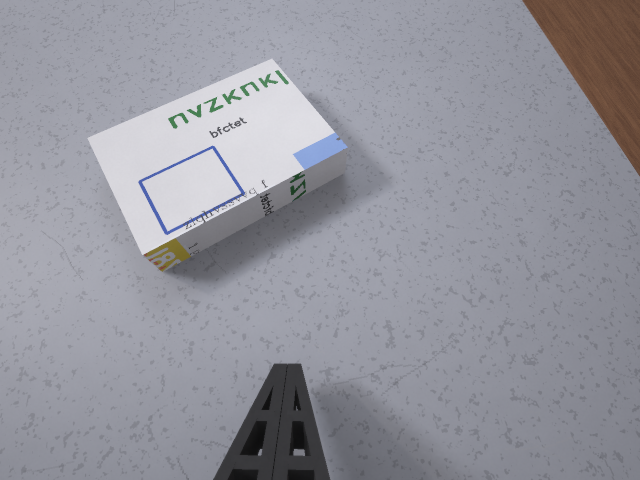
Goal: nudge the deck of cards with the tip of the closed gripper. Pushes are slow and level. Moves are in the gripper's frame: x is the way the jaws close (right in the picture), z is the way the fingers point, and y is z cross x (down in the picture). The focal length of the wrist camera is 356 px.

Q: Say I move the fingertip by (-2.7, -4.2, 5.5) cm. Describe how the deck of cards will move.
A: It slides along with almost no turn.
